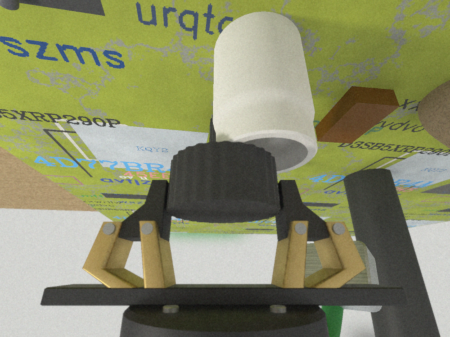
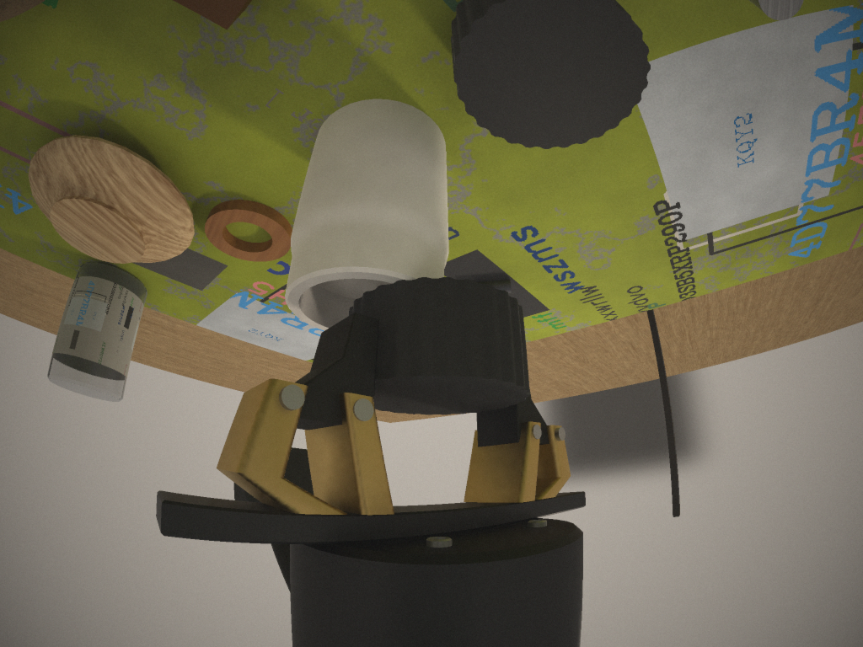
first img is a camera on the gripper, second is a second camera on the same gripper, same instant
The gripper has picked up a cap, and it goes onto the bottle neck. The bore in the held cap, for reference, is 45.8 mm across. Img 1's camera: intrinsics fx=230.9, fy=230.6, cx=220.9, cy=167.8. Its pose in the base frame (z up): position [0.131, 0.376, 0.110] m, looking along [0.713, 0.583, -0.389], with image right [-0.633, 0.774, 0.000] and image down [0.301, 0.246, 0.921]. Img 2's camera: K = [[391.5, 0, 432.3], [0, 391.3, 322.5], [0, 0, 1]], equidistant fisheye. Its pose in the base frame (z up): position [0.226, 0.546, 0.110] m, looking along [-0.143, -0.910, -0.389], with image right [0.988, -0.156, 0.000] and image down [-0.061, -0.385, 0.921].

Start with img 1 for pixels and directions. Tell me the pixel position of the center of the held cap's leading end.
(223, 166)
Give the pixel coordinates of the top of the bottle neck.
(265, 158)
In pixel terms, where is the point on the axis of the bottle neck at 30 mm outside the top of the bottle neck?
(270, 224)
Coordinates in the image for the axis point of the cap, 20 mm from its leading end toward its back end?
(223, 206)
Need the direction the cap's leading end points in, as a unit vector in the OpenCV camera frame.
[0.00, -0.92, 0.39]
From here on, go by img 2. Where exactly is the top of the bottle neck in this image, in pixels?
(364, 310)
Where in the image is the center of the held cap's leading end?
(436, 319)
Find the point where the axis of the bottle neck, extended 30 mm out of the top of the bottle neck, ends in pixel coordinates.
(357, 418)
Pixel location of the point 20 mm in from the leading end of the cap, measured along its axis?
(436, 387)
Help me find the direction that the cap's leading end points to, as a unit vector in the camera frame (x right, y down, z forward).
[0.00, -0.92, 0.39]
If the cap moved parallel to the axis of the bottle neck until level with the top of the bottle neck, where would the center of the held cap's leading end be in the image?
(436, 319)
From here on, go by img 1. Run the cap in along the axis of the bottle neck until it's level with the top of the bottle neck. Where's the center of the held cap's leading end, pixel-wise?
(223, 165)
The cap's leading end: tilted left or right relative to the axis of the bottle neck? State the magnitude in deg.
0°
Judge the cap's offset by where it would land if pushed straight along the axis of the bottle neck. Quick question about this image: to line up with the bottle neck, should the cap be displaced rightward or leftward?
It should be displaced rightward.
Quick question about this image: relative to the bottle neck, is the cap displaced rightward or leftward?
It's displaced leftward.
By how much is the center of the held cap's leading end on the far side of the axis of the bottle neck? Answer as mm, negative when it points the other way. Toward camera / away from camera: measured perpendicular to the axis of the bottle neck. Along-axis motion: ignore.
7
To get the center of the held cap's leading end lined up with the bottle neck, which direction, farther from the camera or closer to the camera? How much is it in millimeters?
Closer, 7 mm
